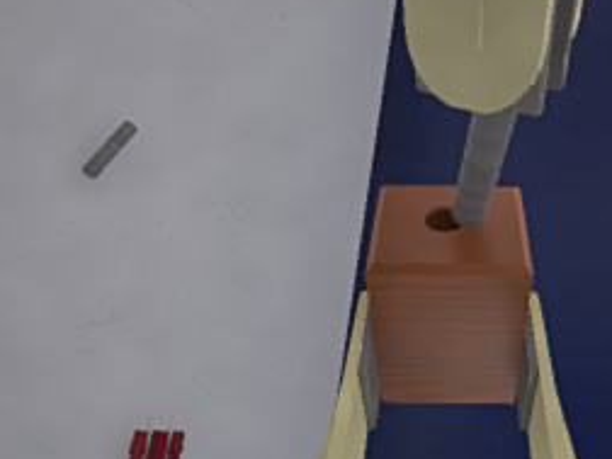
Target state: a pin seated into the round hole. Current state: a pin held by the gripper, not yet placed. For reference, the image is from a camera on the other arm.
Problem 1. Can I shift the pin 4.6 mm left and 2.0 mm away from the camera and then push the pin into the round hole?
No. Swing the pin's back end 8° left and 16° away from the camera, pivoting on its tip. Then make that move, and slide it straight in.
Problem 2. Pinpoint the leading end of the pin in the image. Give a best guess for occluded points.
(468, 216)
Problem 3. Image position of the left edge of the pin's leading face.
(454, 214)
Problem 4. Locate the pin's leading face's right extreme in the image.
(481, 217)
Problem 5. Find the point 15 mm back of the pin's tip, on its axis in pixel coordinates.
(483, 158)
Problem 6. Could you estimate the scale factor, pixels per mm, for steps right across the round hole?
5.1
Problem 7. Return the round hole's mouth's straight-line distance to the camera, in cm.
10.8 cm
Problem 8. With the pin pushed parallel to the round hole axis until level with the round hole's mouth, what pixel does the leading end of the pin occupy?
(467, 224)
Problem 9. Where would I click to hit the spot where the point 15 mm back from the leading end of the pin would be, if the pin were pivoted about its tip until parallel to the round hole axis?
(470, 142)
